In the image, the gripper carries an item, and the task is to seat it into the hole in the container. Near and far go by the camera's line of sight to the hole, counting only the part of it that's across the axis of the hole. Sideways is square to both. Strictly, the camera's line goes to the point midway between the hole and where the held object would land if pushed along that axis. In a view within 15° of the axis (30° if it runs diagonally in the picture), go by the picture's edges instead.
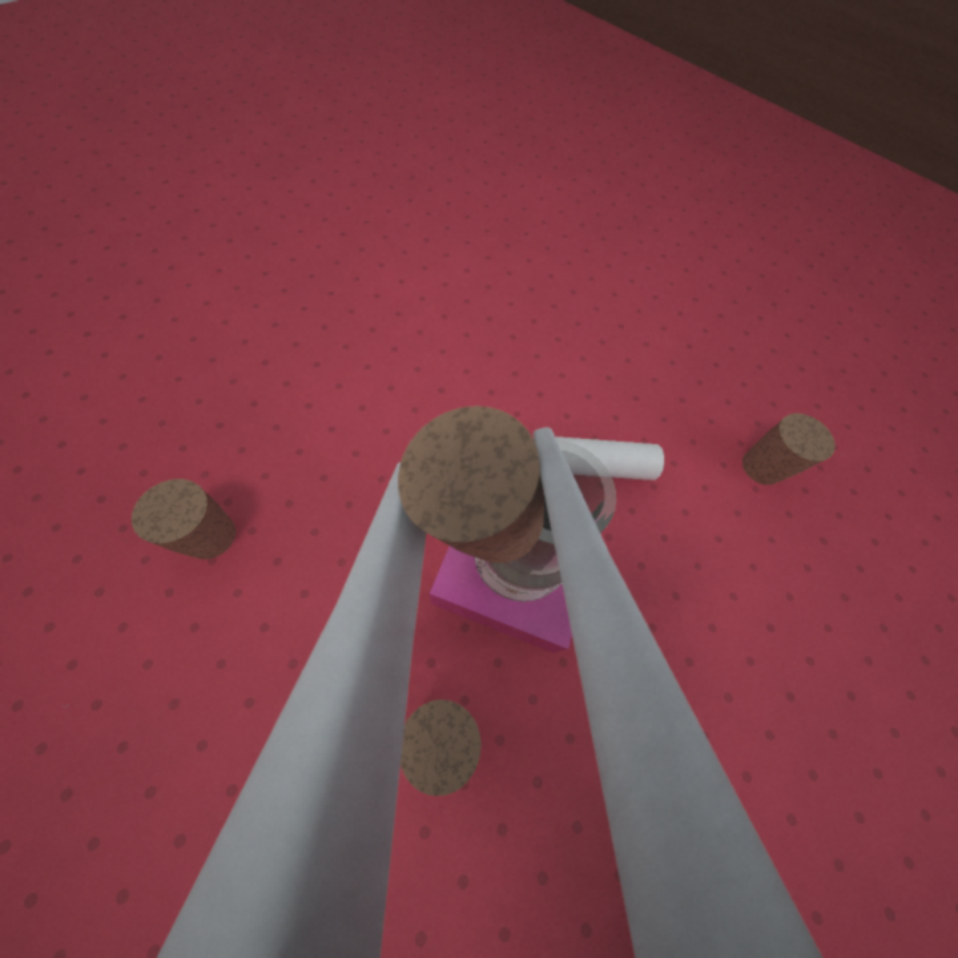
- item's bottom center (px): (500, 520)
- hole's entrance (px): (559, 489)
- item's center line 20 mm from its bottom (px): (482, 494)
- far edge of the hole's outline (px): (576, 454)
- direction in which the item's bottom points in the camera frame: [0.24, 0.37, 0.90]
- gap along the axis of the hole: 6 mm
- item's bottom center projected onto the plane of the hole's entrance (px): (497, 527)

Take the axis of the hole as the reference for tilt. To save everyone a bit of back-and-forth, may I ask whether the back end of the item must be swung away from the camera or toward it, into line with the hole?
Away

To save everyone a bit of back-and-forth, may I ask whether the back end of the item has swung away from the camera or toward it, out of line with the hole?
Toward

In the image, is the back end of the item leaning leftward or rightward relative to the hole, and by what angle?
Leftward, 14.4°

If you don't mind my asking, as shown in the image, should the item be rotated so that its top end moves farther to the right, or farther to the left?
Its top end should move 14.4° farther to the right.

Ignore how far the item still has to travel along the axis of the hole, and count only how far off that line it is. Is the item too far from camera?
No

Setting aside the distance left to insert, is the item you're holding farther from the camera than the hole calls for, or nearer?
Nearer

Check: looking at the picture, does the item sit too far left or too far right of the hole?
Too far left
